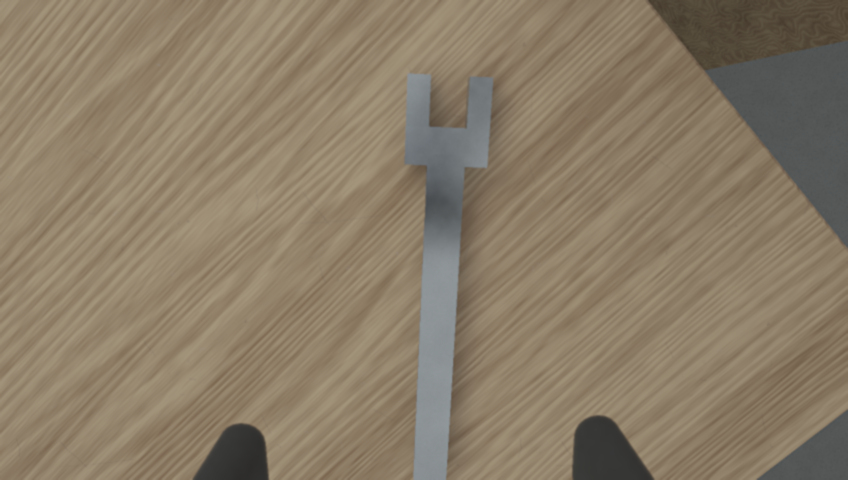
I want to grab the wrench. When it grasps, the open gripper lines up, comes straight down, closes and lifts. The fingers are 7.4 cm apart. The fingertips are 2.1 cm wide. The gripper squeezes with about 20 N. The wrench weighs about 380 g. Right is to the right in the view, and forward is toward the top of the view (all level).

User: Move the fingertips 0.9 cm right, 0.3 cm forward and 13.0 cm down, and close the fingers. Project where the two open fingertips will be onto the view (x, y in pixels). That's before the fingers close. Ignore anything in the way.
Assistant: [361, 286] and [509, 283]

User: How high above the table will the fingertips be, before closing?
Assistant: 1.6 cm

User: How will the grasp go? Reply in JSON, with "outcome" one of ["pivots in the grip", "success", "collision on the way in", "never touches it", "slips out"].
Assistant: {"outcome": "never touches it"}

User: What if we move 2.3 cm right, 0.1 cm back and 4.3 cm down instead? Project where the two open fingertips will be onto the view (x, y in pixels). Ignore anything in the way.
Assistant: [377, 375] and [599, 370]

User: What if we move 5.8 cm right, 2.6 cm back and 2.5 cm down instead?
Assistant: [490, 476] and [728, 471]
